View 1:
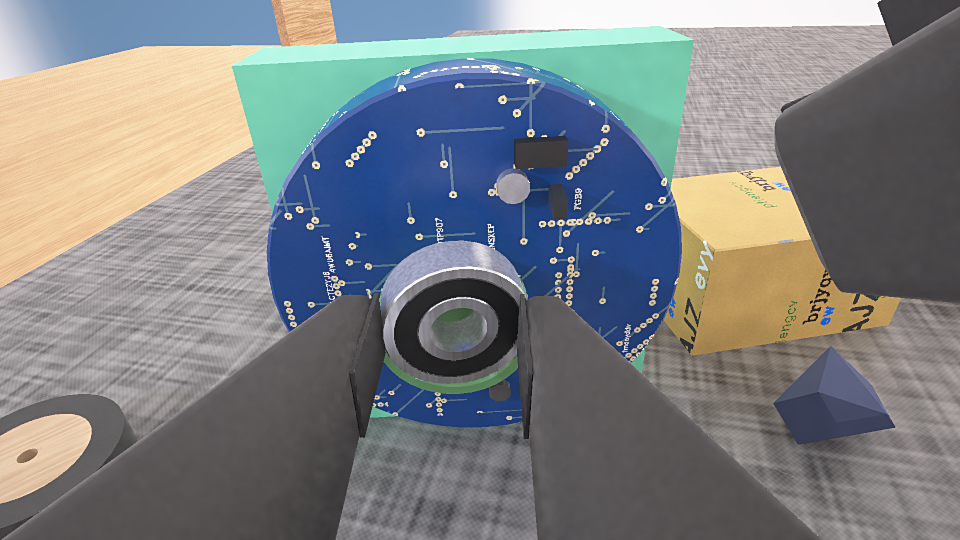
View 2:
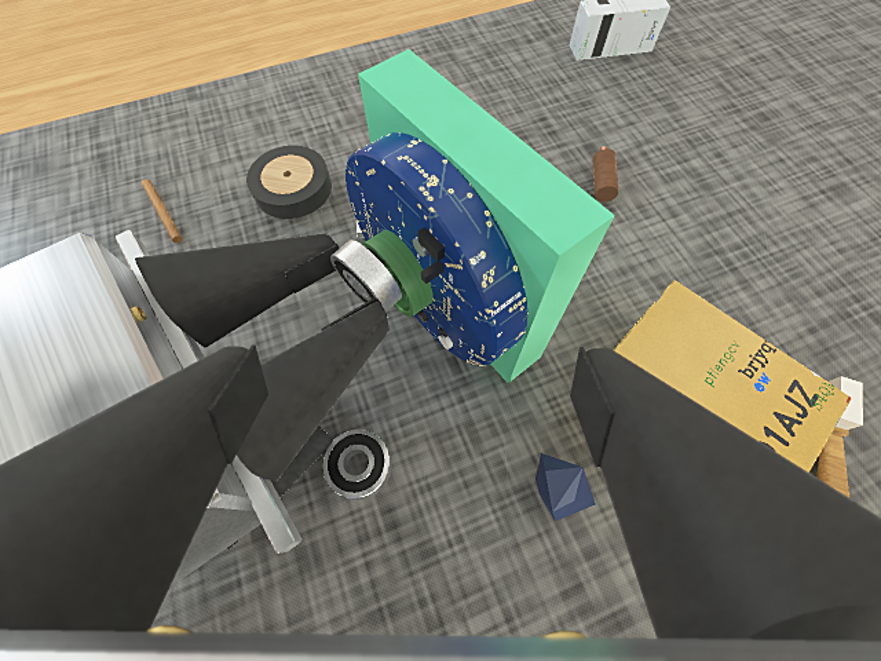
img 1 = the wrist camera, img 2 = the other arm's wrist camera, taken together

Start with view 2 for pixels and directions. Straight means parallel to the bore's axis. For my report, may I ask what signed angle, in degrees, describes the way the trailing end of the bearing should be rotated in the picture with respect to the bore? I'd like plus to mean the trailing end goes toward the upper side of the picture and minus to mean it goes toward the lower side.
+8°
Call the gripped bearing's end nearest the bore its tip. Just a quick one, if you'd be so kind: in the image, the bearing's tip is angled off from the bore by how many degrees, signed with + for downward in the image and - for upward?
-8°
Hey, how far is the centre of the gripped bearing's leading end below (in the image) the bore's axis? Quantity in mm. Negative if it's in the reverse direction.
-6
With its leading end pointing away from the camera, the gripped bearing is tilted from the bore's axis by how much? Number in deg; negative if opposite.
1
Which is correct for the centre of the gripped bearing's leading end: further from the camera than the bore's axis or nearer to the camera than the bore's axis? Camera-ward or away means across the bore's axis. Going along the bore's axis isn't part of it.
Nearer
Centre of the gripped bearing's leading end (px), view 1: (452, 301)
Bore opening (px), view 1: (454, 336)
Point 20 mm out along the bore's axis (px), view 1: (454, 399)
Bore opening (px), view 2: (386, 281)
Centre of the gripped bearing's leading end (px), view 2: (374, 270)
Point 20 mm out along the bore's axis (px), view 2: (346, 307)
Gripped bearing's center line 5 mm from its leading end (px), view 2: (365, 278)
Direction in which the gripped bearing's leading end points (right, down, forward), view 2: [0.69, -0.68, 0.26]
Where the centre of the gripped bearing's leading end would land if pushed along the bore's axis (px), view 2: (383, 264)
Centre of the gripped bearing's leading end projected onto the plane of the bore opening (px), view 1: (452, 290)
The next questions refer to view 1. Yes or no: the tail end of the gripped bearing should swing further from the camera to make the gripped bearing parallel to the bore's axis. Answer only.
No
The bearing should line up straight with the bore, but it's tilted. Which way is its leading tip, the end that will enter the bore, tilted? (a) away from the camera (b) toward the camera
b
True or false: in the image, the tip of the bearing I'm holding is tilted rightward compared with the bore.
False
